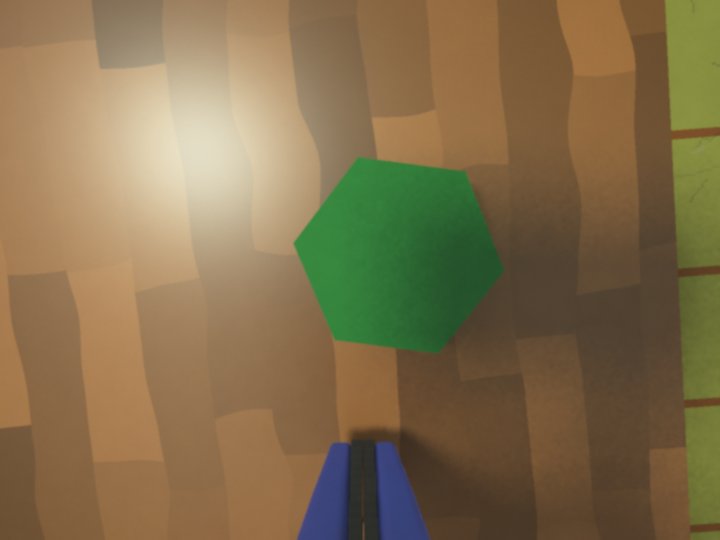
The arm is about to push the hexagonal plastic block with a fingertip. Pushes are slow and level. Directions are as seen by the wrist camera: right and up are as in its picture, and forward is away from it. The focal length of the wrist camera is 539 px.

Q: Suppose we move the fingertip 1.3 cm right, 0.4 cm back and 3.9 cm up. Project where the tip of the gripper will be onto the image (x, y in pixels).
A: (429, 287)

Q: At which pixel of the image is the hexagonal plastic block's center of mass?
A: (396, 254)

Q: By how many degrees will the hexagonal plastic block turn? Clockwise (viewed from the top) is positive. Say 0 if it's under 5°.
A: -19
